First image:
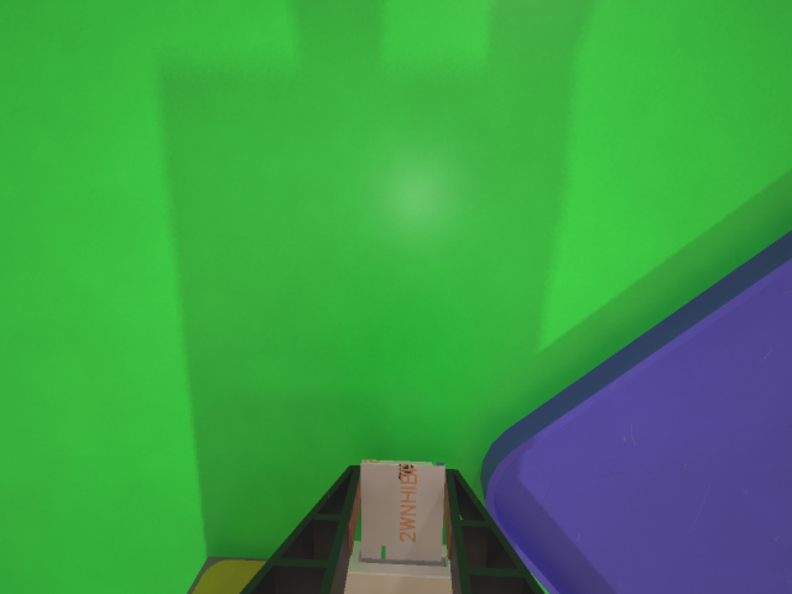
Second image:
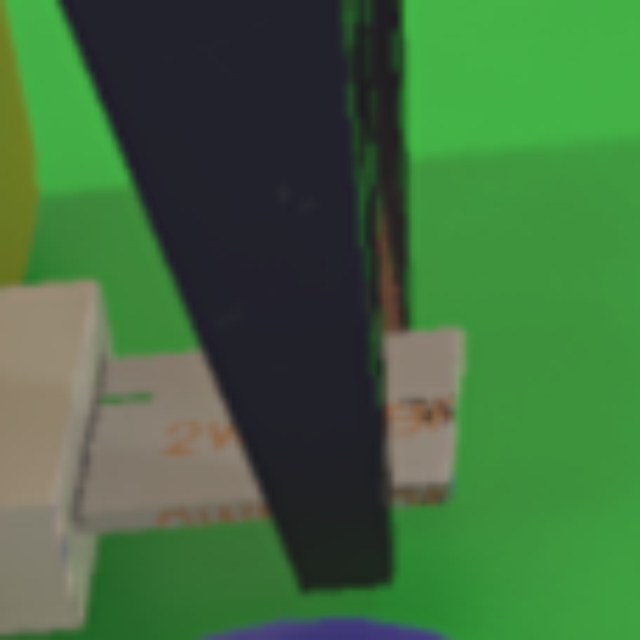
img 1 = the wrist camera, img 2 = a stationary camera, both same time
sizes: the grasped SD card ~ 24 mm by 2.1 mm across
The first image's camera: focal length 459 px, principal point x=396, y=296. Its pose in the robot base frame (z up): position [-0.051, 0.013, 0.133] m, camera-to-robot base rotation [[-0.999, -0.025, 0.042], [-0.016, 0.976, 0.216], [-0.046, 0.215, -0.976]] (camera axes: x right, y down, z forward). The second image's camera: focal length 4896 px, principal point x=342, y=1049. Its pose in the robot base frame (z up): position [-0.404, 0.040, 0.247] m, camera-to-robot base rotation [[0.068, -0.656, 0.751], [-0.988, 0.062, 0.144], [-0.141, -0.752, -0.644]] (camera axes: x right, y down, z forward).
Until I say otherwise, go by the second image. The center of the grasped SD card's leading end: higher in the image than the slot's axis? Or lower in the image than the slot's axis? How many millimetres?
Higher, 0.4 mm
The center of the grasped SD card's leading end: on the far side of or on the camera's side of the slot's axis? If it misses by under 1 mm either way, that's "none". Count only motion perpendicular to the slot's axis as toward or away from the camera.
none
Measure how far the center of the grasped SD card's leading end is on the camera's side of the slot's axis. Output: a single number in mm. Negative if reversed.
-0.4
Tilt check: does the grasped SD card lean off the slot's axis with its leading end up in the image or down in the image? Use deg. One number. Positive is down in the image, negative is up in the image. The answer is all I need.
0
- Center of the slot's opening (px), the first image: x=403, y=558
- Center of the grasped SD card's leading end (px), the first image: x=401, y=557
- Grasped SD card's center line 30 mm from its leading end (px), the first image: x=402, y=468
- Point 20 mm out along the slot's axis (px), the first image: x=404, y=499
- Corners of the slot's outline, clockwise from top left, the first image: x=361, y=551, x=445, y=555, x=446, y=564, x=360, y=560
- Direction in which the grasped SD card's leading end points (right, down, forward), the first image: [-0.01, 0.98, 0.22]
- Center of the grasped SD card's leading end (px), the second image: x=93, y=445
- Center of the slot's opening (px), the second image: x=91, y=450
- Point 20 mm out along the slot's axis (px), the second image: x=317, y=431
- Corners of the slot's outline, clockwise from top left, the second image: x=103, y=351, x=110, y=386, x=79, y=552, x=71, y=517
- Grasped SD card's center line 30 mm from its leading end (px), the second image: x=433, y=415
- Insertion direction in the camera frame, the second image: [-0.99, 0.06, 0.14]
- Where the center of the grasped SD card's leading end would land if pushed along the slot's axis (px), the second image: x=91, y=445
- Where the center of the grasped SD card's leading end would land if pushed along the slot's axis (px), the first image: x=401, y=558
